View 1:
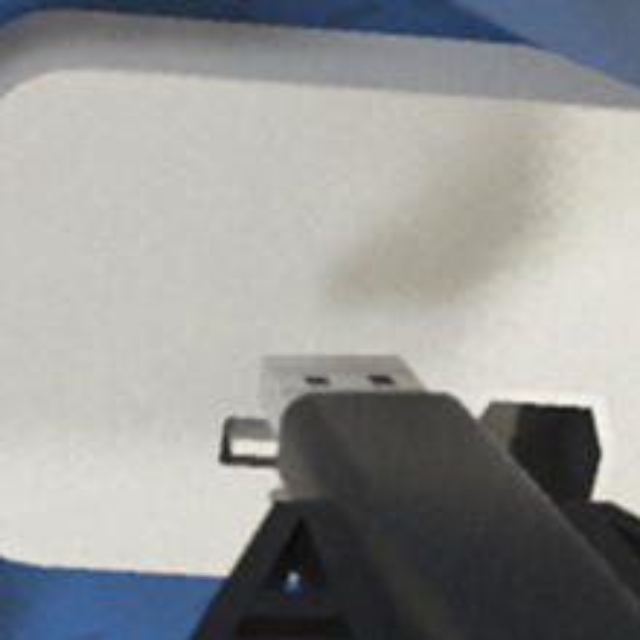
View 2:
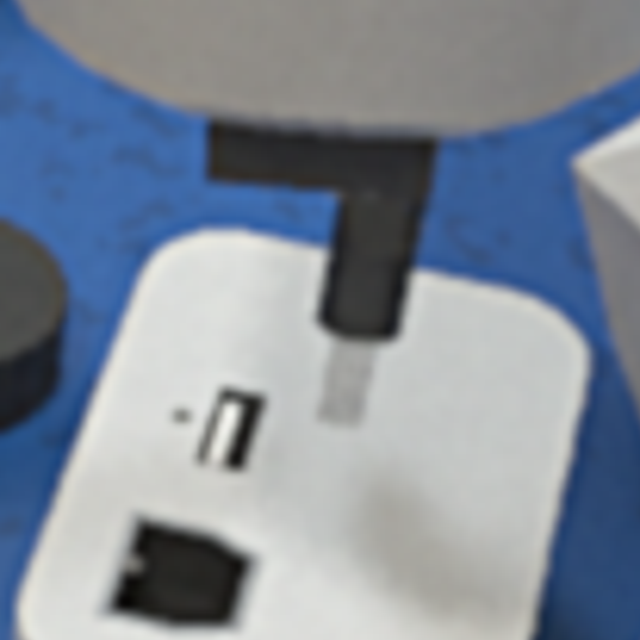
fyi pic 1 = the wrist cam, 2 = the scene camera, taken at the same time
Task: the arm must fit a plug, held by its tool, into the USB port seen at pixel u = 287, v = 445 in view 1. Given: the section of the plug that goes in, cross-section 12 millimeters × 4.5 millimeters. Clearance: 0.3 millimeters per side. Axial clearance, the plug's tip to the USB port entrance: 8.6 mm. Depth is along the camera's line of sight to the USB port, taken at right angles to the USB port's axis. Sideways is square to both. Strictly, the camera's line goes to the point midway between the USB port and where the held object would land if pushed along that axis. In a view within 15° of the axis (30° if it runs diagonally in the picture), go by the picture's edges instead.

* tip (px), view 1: (328, 378)
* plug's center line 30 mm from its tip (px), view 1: (454, 564)
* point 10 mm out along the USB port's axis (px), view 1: (313, 498)
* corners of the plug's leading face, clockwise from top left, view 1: (260, 354), (400, 353), (394, 402), (256, 402)
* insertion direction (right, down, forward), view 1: [-0.02, -0.31, 0.95]
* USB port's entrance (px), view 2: (232, 428)
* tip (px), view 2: (345, 388)
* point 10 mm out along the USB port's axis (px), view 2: (242, 356)
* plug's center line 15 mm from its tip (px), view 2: (367, 275)
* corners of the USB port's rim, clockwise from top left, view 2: (220, 384), (269, 395), (243, 473), (194, 462)
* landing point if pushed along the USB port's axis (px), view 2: (334, 451)
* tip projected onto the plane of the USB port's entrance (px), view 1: (303, 339)

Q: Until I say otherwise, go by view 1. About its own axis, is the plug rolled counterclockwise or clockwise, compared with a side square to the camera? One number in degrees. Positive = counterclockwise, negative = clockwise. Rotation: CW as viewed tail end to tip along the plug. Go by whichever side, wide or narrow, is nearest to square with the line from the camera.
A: -36

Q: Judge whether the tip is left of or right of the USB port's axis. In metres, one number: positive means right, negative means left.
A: 0.006

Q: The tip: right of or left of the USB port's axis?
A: right

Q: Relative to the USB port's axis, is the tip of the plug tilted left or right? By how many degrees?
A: left, 1°

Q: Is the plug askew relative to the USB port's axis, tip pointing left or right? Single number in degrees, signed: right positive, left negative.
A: -1

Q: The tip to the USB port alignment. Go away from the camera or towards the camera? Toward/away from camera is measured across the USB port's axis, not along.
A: away

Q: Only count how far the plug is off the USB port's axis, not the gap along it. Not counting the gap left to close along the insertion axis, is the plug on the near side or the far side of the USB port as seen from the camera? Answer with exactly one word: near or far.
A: near

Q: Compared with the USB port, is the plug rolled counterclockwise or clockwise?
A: counterclockwise

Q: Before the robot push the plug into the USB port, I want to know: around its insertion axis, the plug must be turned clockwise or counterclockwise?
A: Clockwise
